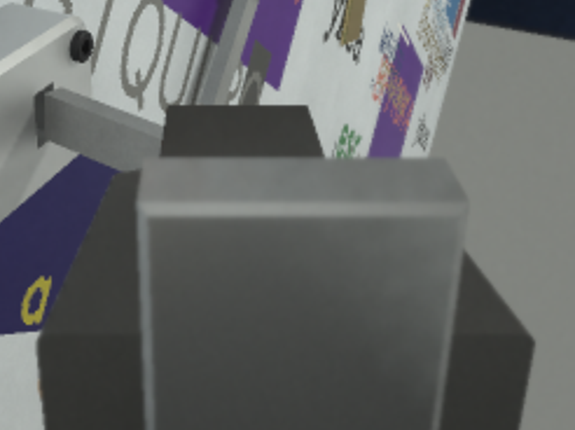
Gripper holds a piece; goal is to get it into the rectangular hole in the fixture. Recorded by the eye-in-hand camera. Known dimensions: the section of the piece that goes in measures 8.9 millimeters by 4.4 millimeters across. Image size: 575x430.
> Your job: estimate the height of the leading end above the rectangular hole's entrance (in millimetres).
0.7 mm

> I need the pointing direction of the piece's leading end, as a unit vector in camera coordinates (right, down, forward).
[-0.82, -0.33, 0.47]

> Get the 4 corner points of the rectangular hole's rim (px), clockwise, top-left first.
(34, 96), (52, 84), (55, 133), (39, 146)

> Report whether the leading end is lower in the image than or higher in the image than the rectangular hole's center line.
higher

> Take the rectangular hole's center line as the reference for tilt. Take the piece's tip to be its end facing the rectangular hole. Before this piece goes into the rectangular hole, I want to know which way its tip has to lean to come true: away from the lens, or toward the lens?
Toward the lens

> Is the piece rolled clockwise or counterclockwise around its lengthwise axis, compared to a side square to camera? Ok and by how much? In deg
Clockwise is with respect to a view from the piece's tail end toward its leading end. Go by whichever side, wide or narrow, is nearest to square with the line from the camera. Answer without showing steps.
counterclockwise, 32°

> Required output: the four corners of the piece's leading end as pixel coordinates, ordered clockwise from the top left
(43, 93), (61, 87), (60, 131), (43, 138)

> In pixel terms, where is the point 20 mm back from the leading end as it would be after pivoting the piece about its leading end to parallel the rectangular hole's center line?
(149, 137)

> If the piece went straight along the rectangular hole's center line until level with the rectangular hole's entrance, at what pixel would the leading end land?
(49, 112)

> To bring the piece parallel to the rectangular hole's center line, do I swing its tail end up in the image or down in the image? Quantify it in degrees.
up, 6°

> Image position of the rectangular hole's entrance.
(45, 115)

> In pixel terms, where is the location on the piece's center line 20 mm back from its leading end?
(137, 147)
